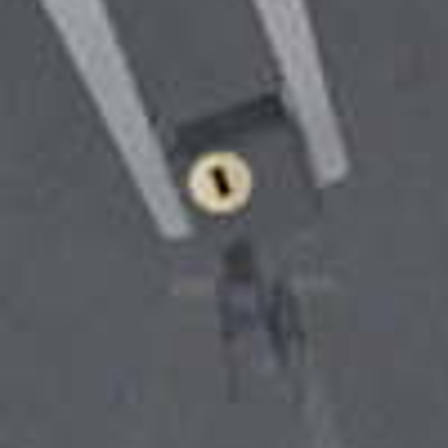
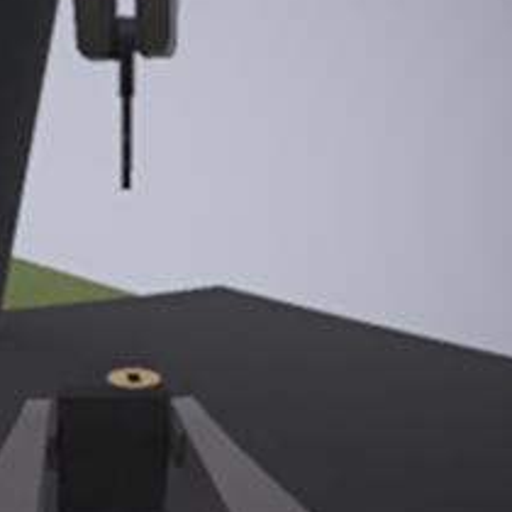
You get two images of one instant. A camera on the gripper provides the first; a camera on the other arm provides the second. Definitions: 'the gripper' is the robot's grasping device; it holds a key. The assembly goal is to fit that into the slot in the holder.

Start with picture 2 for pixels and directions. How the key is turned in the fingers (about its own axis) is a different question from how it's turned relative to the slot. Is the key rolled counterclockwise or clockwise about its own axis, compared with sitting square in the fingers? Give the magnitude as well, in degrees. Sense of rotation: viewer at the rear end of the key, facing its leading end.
Hard to tell from this view: probably between 1.0° clockwise and 33.0° counterclockwise. A closer look or another angle would help.
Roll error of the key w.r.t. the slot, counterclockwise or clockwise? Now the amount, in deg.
Unclear from this view: probably between 29.0° clockwise and 5.0° counterclockwise. I'd look again from closer, or from another side.
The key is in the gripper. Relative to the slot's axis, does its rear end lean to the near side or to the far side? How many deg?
0.1° to the near side
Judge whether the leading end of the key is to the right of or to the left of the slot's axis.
Left
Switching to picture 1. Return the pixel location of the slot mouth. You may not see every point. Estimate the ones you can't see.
[220, 182]
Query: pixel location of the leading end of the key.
[244, 246]
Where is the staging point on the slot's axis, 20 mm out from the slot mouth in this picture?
[224, 207]
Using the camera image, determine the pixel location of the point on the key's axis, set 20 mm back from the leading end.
[249, 285]
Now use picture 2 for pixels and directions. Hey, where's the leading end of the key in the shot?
[125, 189]
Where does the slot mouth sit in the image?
[133, 377]
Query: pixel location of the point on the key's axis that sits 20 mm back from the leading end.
[126, 105]
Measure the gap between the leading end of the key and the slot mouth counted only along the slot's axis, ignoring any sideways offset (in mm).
45.9
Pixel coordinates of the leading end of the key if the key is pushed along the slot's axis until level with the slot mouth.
[123, 377]
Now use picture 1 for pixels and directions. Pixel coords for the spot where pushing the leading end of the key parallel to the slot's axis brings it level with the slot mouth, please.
[232, 181]
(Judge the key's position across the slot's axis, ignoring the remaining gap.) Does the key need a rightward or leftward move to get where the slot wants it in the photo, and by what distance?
Leftward, 2.5 mm
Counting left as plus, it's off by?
-2.5 mm
